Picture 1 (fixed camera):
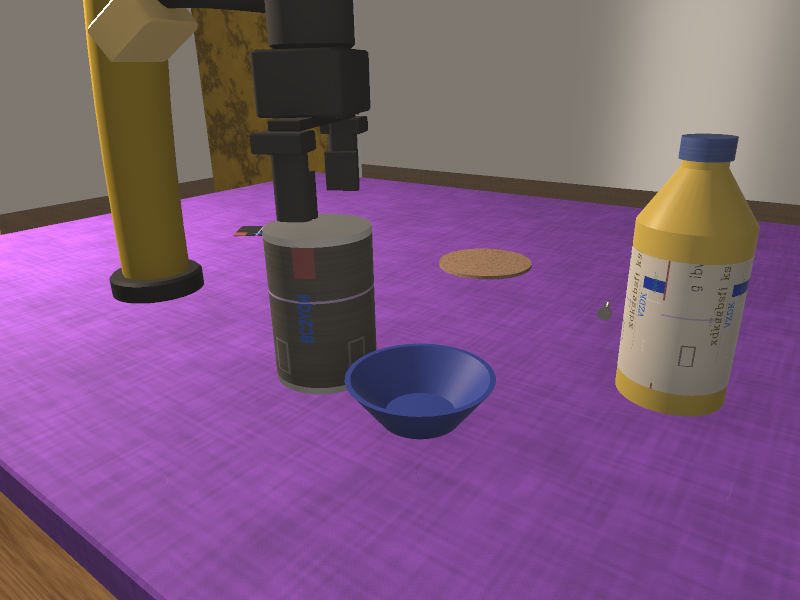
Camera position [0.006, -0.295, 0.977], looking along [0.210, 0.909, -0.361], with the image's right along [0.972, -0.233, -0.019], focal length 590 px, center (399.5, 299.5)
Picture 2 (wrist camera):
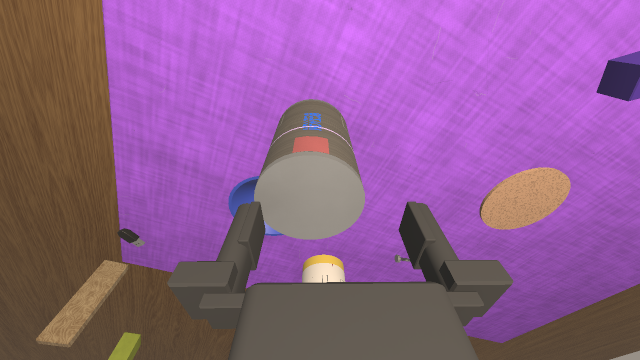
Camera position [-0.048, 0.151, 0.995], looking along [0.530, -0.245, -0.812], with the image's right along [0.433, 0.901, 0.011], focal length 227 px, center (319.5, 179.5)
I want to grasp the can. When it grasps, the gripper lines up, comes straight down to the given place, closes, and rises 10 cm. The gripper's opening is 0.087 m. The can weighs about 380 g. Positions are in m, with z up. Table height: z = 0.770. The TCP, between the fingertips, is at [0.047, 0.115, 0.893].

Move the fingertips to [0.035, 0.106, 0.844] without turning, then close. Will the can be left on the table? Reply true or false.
false

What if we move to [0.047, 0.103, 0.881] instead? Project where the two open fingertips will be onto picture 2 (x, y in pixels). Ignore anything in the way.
[251, 209] and [379, 209]

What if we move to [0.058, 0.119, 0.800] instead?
[291, 154] and [380, 154]

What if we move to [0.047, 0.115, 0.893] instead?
[263, 216] and [402, 216]

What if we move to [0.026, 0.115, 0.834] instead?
[262, 145] and [372, 145]
